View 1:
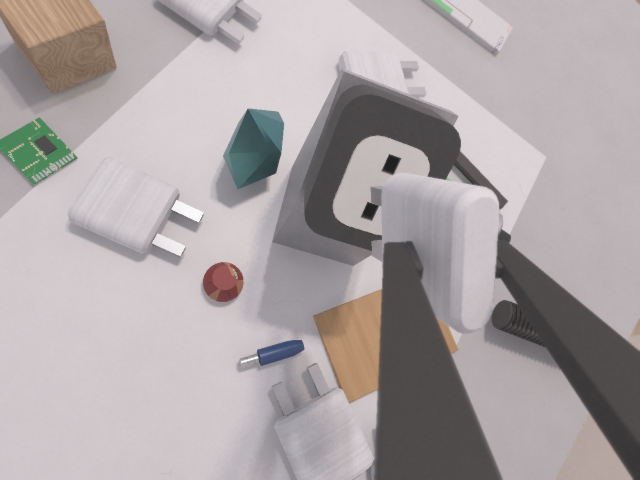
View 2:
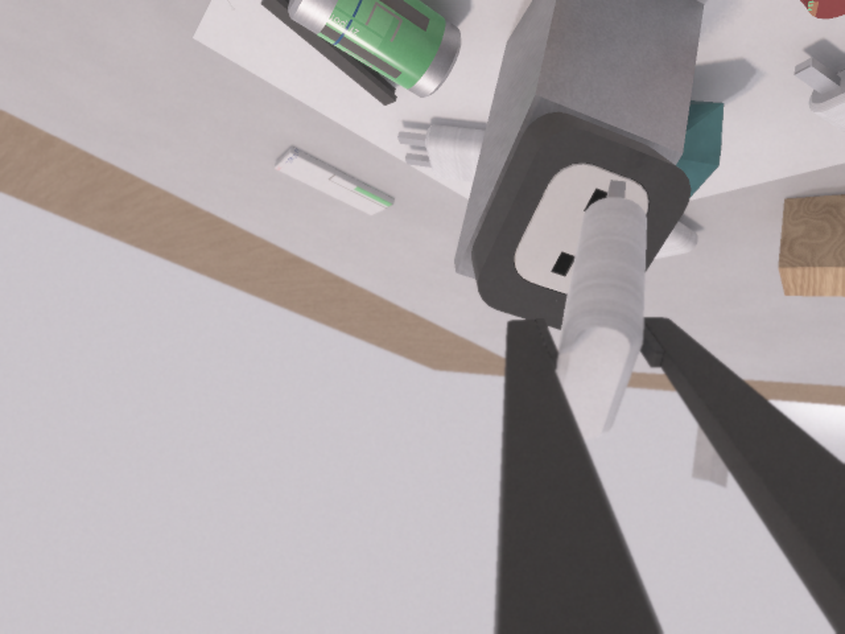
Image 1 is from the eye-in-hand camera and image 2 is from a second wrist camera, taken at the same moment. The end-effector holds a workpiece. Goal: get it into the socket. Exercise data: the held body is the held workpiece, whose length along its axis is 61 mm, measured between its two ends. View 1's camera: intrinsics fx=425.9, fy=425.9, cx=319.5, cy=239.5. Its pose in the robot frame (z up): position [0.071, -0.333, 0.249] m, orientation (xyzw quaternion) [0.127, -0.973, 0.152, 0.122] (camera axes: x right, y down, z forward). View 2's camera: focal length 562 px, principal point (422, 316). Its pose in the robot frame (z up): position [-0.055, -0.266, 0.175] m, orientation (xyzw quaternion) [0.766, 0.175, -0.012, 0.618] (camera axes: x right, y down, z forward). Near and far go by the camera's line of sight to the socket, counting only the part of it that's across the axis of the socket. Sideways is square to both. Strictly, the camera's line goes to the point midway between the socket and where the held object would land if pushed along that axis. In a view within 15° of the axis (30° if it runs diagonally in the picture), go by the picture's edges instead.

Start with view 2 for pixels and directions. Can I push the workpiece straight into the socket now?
No. Swing the workpiece's back end 18° to the right and 13° toward the top of the picture, pivoting on its tip. Twist it 20° clockwise, as seen from its back end. Shift the workpiece 3.4 mm to the left and 8.7 mm toward the bottom of the picture. Then guide it straight in.
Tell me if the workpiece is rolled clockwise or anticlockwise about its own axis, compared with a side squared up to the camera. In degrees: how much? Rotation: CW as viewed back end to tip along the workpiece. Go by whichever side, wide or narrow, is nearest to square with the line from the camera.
clockwise, 6°
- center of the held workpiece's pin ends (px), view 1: (375, 221)
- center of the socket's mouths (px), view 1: (380, 188)
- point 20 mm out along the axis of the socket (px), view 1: (388, 209)
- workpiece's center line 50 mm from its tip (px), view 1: (453, 254)
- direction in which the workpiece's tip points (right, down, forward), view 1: [-0.34, -0.24, 0.91]
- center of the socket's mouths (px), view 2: (580, 234)
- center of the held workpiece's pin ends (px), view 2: (608, 223)
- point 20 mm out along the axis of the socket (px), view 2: (598, 262)
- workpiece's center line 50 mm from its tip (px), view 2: (593, 350)
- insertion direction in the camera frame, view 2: [-0.02, -0.52, 0.85]
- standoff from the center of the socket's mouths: 12.5 mm
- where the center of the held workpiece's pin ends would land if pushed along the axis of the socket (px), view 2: (595, 207)
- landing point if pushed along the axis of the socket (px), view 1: (370, 208)
